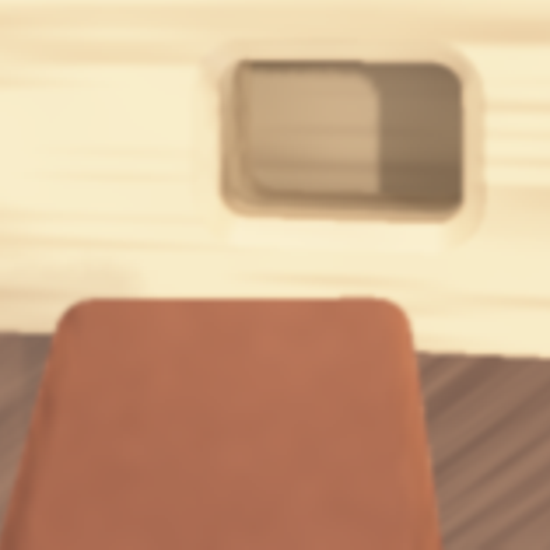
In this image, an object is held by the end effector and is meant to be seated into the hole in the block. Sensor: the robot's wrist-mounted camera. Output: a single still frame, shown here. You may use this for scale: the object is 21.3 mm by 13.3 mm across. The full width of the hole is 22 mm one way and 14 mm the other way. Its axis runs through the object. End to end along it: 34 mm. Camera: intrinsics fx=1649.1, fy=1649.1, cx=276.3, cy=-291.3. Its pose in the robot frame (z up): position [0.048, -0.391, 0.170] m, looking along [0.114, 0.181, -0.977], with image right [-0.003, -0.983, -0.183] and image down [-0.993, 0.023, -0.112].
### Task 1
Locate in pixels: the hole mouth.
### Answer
[336, 143]
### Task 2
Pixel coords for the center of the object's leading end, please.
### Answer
[235, 398]
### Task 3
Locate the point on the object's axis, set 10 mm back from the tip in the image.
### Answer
[228, 503]
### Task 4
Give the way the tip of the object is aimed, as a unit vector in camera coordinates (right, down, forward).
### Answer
[0.01, -0.16, 0.99]
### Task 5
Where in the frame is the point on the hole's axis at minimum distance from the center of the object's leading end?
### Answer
[227, 251]
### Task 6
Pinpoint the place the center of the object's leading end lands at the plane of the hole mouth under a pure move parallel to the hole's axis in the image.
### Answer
[342, 245]
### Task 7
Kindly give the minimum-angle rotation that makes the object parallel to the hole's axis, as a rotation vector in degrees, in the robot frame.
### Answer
[-10, 16, 0]
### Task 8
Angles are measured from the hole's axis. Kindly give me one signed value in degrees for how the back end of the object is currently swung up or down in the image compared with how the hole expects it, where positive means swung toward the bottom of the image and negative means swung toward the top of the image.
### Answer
+15.5°
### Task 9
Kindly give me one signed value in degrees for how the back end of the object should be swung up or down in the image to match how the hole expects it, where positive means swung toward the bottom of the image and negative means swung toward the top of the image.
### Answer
-15.5°
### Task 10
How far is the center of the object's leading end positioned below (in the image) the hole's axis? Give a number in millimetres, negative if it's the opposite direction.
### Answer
+8.6
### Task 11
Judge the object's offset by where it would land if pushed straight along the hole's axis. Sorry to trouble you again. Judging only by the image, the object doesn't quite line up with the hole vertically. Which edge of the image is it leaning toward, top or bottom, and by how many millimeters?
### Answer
Bottom, 8.6 mm
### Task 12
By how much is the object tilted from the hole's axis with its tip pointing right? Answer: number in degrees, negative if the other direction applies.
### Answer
-9.7
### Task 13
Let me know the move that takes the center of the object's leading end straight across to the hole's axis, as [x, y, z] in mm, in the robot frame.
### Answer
[8.6, 0.5, 0.0]
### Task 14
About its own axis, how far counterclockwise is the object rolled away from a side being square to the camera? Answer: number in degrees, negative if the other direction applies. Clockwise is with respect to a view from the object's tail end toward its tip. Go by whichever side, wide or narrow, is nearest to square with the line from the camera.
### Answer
+3.9
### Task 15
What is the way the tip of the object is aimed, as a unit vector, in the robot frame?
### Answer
[0.27, 0.17, -0.95]
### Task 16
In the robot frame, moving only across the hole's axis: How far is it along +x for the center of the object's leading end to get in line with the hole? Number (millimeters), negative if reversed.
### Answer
+8.6
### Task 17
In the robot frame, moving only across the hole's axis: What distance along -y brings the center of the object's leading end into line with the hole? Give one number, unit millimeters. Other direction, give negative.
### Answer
-0.5
